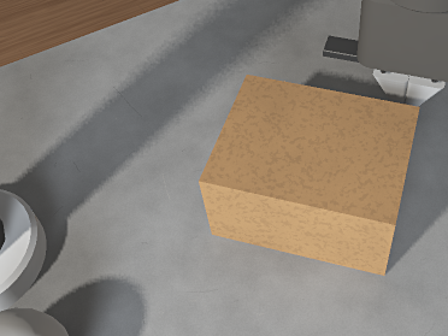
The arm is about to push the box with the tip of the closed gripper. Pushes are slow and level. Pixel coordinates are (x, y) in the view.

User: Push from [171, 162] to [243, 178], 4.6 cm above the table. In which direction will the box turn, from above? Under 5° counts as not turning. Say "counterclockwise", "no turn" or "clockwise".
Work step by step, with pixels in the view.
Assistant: In the view, it goes mostly right.
The center of mass is at [313, 172]. Projected to the push's height, it's at [313, 158].
The push's line passes below the center of mass.
Pushing right, below the center of mass, turns it counterclockwise.
Answer: counterclockwise
